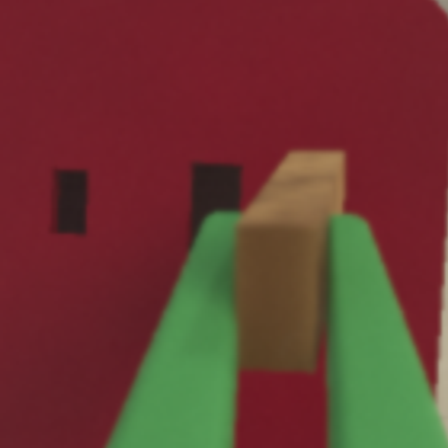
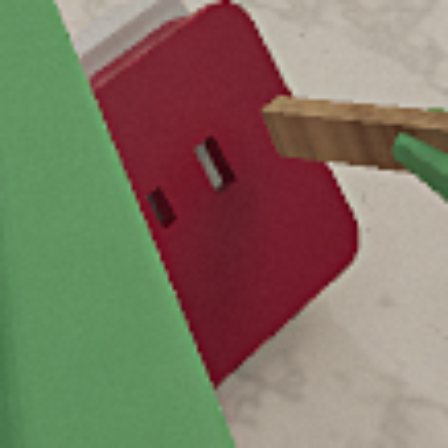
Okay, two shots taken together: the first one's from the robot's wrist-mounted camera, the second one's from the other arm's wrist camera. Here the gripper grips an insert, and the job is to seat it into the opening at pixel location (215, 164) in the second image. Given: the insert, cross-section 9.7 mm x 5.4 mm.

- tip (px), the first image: (316, 200)
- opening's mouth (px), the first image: (214, 209)
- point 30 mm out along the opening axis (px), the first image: (195, 200)
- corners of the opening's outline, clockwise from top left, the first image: (190, 161), (242, 164), (237, 257), (186, 254)
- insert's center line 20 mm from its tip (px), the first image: (302, 235)
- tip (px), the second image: (279, 125)
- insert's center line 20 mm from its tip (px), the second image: (362, 135)
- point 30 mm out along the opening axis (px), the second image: (333, 147)
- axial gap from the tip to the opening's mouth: 8.5 mm
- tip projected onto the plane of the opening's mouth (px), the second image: (247, 131)
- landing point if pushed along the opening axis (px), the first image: (313, 203)
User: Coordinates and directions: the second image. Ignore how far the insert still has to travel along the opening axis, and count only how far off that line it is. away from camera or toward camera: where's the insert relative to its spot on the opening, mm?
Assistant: away from camera, 9.3 mm
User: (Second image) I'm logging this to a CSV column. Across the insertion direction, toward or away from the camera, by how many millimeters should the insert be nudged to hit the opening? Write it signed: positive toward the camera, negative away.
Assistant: 9.3
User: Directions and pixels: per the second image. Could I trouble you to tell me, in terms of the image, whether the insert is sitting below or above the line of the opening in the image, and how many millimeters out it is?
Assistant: Above, 5.3 mm
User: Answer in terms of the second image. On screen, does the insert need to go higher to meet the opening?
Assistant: No
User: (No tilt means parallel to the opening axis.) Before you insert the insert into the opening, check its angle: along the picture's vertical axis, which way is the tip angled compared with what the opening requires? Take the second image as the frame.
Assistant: Up
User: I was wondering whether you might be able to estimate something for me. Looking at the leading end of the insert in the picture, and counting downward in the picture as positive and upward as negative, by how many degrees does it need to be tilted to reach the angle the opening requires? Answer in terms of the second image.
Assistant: +12°
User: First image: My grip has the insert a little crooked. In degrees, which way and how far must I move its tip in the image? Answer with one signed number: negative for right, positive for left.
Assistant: 5°
